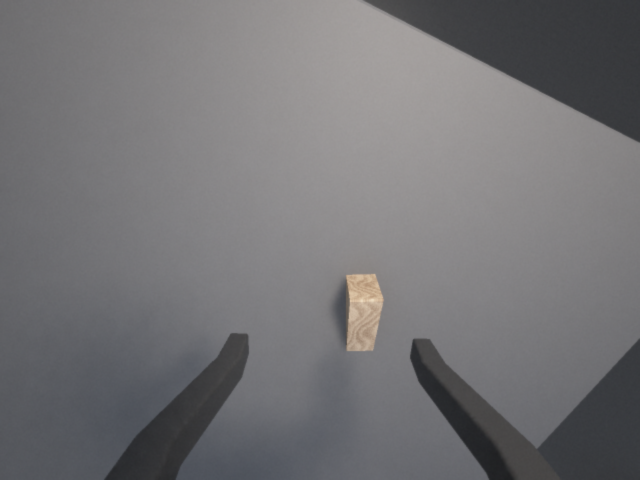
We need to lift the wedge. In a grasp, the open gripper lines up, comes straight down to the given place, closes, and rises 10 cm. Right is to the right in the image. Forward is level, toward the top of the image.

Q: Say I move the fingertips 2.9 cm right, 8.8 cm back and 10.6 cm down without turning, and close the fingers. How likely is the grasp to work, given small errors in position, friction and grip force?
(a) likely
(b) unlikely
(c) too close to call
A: c
